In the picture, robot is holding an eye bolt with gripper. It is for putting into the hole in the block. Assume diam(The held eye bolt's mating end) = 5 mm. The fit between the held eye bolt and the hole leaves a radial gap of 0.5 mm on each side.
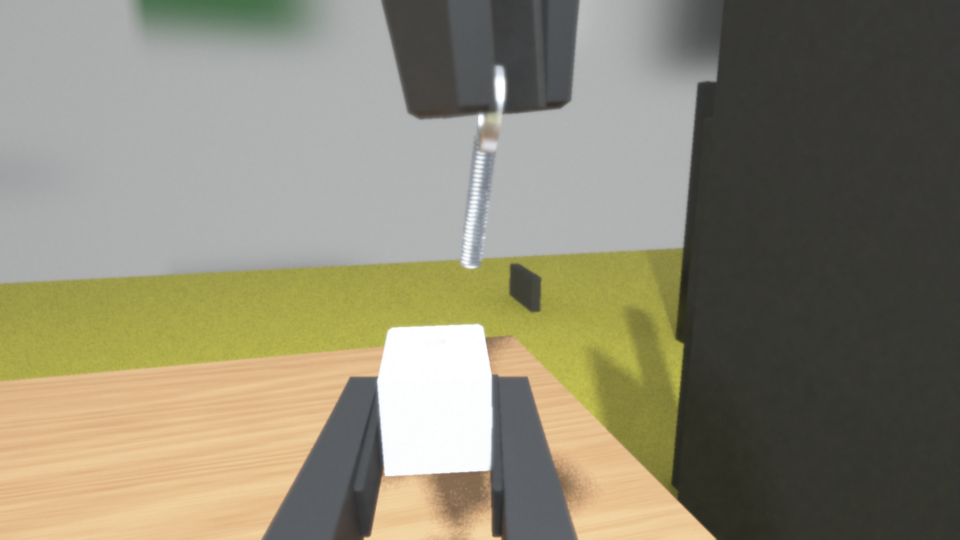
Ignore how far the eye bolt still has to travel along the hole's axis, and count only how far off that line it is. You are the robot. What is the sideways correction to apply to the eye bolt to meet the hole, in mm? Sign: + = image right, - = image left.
-8.9 mm

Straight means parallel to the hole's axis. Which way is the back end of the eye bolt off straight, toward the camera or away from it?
Toward the camera, by 13°.

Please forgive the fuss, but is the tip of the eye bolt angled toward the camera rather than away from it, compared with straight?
No

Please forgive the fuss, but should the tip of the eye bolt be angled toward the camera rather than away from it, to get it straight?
Yes

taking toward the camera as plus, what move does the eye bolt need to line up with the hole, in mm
-1.1 mm

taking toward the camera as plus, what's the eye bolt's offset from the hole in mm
+1.1 mm

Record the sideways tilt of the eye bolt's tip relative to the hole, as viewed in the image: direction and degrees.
Left, 7°
